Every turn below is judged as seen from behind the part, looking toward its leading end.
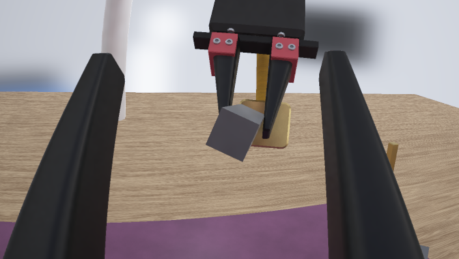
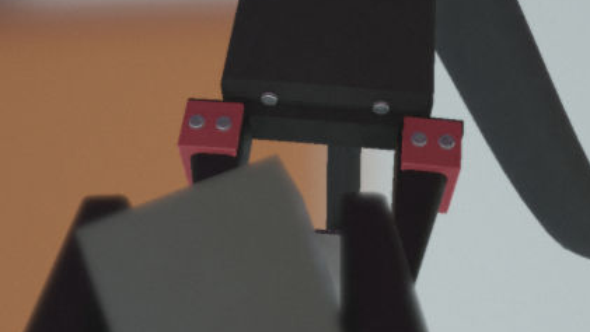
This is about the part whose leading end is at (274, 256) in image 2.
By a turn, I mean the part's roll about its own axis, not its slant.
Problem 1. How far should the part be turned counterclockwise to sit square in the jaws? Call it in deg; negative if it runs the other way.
-19
